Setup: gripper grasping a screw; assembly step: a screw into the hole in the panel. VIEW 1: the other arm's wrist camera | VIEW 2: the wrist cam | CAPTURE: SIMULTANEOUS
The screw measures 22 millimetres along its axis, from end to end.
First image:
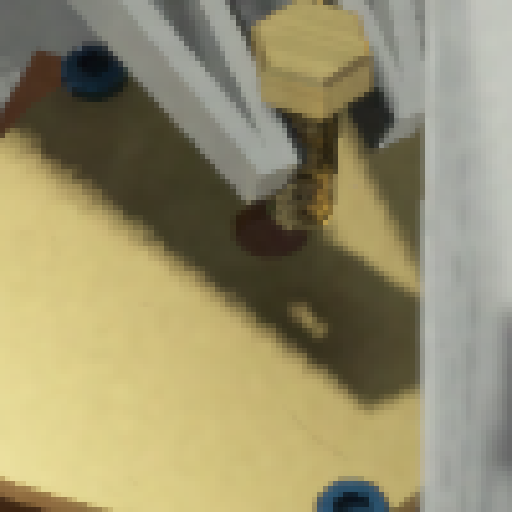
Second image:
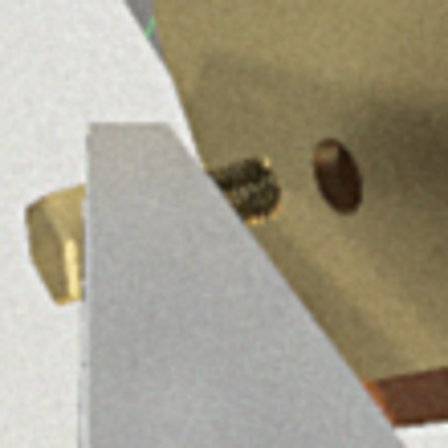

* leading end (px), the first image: [300, 207]
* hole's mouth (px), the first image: [271, 228]
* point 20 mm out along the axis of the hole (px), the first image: [266, 77]
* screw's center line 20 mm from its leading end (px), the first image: [310, 55]
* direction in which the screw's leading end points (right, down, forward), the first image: [-0.02, 0.67, 0.74]
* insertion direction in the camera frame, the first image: [0.03, 0.68, 0.73]
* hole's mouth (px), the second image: [337, 177]
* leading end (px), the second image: [264, 187]
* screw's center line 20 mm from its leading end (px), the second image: [68, 246]
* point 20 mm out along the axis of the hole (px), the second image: [148, 233]
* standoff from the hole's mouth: 5.4 mm
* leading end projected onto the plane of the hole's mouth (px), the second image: [313, 172]
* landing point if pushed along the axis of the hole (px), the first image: [301, 246]
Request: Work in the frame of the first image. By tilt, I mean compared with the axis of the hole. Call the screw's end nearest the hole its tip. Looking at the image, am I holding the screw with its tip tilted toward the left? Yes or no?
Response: Yes
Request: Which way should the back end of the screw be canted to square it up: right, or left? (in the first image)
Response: It should be canted left.
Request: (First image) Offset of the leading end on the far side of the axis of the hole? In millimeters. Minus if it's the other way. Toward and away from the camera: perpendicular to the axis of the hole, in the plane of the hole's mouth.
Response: -2.3
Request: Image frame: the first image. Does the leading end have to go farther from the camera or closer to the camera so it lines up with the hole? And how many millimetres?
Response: farther, 2.3 mm
